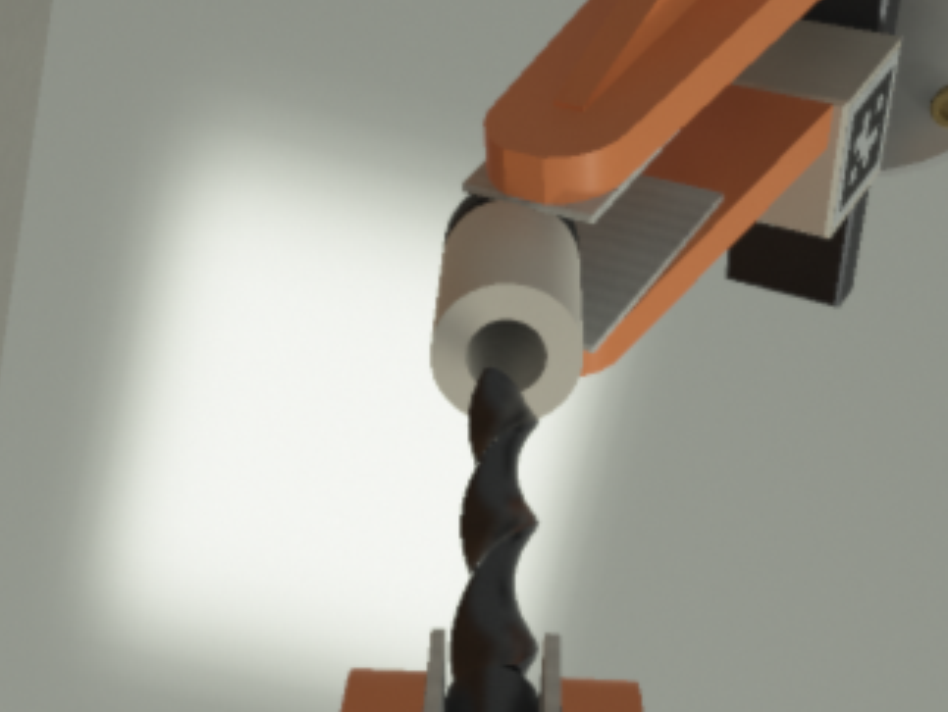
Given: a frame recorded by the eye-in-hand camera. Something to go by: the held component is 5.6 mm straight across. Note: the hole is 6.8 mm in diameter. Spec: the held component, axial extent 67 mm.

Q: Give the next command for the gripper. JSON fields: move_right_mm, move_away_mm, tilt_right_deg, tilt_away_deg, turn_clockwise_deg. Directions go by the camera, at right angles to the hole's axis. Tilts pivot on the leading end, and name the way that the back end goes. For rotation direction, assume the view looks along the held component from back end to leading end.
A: {"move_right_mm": 0.0, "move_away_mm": 0.0, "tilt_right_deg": 0, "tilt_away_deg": 0, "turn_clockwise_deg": 0}
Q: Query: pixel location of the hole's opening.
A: x=506, y=357
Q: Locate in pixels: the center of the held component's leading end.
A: x=504, y=394
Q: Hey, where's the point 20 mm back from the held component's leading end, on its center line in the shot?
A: x=498, y=536
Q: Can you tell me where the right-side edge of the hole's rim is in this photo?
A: x=546, y=358
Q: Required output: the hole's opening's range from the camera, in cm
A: 11.8 cm
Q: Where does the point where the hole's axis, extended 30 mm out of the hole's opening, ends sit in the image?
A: x=497, y=568
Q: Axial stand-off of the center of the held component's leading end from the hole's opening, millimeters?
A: 6.3 mm
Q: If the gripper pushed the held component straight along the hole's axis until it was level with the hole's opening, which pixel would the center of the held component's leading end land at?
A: x=506, y=357
